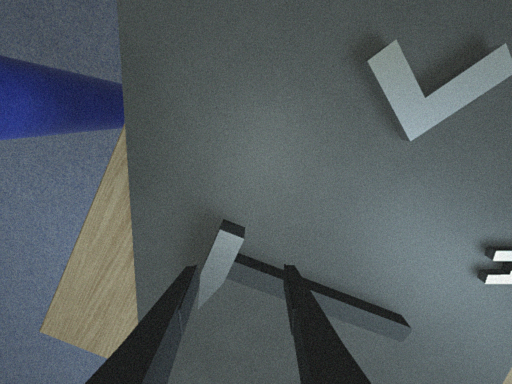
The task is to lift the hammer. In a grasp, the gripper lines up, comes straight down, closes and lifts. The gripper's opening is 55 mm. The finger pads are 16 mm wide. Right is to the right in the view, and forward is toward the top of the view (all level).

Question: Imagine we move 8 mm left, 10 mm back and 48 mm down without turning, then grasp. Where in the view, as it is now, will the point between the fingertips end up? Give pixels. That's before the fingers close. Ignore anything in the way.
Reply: [234, 249]

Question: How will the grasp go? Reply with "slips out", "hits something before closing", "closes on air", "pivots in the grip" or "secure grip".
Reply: closes on air

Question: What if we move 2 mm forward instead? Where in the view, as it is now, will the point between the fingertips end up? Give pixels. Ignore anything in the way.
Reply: [241, 272]

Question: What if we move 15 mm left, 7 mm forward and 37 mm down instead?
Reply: [224, 237]

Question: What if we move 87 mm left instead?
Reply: [106, 274]

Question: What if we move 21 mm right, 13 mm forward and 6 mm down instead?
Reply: [272, 252]
